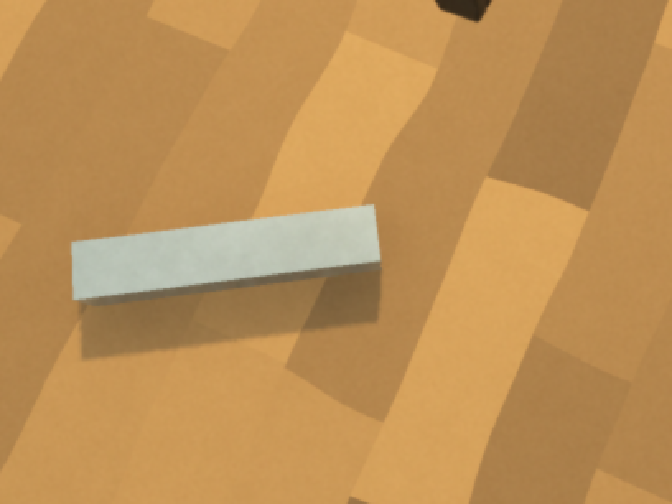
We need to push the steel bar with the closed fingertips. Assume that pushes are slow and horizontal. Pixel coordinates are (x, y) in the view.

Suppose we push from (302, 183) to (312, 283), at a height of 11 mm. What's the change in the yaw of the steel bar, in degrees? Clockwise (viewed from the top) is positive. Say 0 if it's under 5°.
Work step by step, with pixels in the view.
In the view, it goes mostly down.
The center of mass is at (232, 256).
The push's line passes right of the center of mass.
Pushing down, right of the center of mass, turns it clockwise.
Answer: 28
